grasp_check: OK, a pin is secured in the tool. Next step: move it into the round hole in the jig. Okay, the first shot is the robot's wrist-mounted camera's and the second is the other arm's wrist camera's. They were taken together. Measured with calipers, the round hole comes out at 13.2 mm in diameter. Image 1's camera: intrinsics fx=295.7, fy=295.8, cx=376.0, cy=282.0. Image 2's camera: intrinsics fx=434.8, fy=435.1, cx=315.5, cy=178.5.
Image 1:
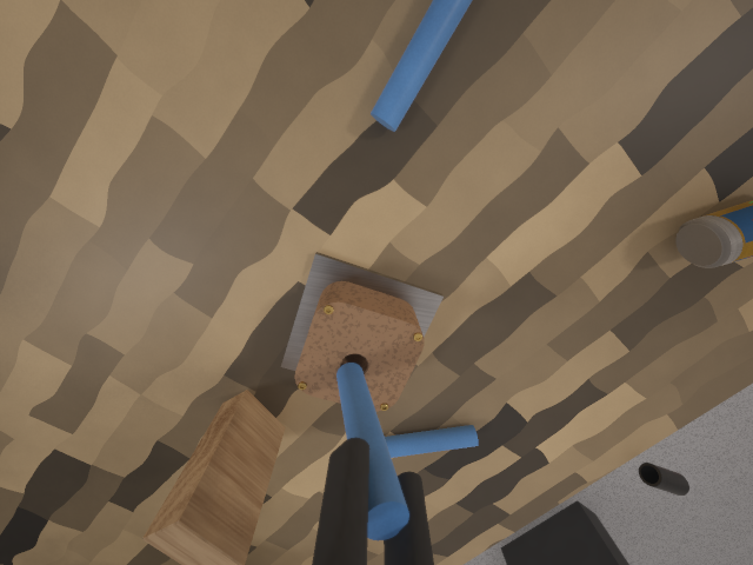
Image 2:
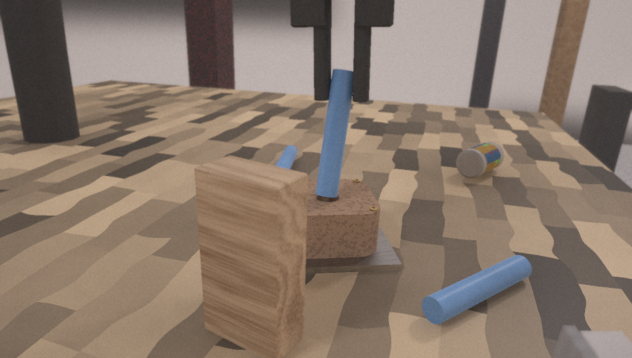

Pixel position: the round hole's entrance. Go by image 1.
(354, 365)

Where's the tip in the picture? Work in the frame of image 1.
(349, 374)

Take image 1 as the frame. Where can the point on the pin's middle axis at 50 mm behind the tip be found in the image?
(369, 456)

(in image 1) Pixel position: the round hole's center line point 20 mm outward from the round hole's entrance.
(353, 394)

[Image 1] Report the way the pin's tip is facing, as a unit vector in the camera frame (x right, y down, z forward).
[-0.22, -0.25, 0.94]

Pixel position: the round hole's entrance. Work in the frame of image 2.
(327, 197)

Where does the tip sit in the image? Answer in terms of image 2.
(326, 194)

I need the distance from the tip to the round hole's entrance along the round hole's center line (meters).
0.0031 m

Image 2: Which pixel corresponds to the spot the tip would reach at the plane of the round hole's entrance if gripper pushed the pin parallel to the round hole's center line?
(326, 199)

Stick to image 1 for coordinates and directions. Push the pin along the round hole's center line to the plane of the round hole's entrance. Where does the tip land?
(350, 370)

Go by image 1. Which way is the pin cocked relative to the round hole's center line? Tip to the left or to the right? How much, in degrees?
Left, 10 degrees

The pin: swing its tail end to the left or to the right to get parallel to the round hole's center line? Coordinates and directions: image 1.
Left

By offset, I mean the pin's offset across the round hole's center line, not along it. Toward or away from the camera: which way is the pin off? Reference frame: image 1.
Away from the camera

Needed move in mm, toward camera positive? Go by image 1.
2.9 mm

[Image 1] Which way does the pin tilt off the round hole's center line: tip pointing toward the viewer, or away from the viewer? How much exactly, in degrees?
Away, 7 degrees

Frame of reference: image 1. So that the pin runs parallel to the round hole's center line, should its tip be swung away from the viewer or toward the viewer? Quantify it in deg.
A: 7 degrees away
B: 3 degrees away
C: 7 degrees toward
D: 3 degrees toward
C

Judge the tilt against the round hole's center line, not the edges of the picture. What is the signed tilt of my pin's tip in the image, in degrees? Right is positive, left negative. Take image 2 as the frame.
-6°
